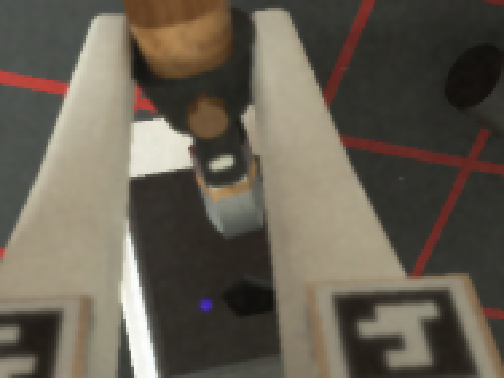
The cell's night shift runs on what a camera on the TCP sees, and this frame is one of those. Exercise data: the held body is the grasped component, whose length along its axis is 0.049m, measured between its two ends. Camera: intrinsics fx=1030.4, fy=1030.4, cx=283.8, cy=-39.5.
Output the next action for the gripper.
Tilt the grasped component's back end 10 degrees right, pivoting on its tip. Twist it 4 degrees counterclockwise, as seen from its back end. Move the grasped component 1 mm right and 7 mm towards the camera. Then guide it straight in.
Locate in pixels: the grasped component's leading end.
[239, 218]
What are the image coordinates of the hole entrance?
[251, 296]
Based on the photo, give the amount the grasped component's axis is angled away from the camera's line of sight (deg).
51 degrees
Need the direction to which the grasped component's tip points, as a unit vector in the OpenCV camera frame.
[0.20, 0.87, 0.45]
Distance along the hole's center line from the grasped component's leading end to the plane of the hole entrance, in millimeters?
12 mm
